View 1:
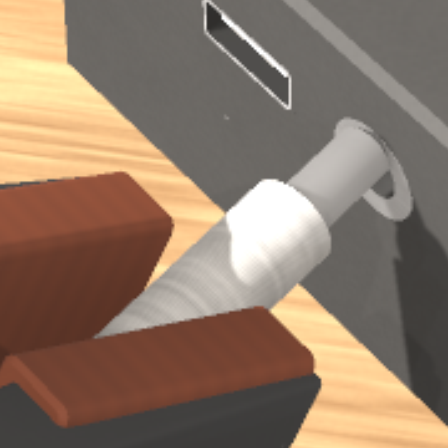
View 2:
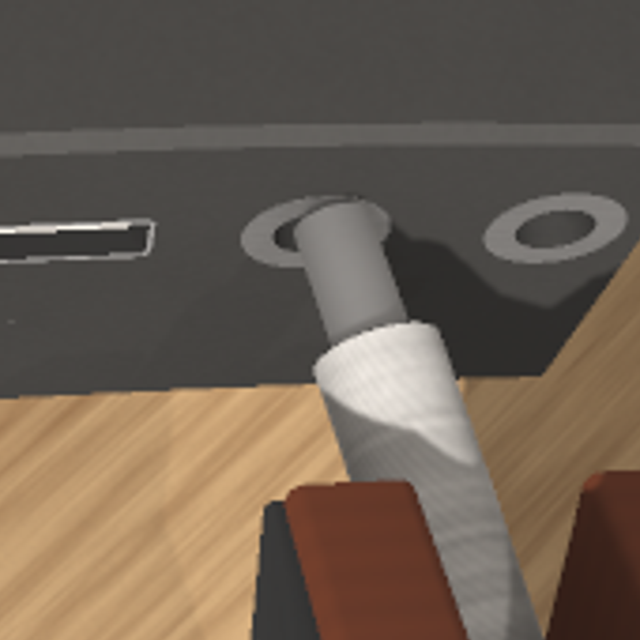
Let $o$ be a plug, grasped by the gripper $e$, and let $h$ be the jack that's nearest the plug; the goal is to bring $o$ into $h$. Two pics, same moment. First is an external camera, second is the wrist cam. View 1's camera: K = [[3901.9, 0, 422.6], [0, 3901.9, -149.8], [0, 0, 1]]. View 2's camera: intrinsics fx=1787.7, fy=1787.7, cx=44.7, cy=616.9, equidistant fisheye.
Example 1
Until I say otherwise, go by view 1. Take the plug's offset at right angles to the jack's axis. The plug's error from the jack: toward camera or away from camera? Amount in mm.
Toward camera, 3.4 mm.
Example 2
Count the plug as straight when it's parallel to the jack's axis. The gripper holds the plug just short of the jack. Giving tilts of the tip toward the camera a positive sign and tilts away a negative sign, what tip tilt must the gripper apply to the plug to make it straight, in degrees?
+5°
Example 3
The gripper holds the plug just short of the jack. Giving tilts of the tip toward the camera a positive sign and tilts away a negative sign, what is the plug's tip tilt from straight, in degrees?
-5°
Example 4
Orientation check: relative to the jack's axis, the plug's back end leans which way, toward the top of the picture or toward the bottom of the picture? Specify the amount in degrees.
9° down
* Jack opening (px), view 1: (373, 169)
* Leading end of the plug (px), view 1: (370, 145)
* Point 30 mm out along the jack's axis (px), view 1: (115, 340)
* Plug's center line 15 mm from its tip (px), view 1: (264, 246)
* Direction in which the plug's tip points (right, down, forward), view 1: [0.62, -0.56, 0.55]
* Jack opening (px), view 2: (315, 232)
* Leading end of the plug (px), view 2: (327, 212)
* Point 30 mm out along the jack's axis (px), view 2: (370, 638)
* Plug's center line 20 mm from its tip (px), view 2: (418, 475)
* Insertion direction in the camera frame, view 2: [-0.07, -0.96, 0.27]
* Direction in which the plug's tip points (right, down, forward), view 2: [-0.25, -0.93, 0.26]
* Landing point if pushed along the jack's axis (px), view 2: (326, 206)
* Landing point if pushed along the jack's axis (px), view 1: (374, 143)
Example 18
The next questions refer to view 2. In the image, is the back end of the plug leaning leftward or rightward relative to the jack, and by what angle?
Rightward, 10°
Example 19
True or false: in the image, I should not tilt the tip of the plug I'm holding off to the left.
True
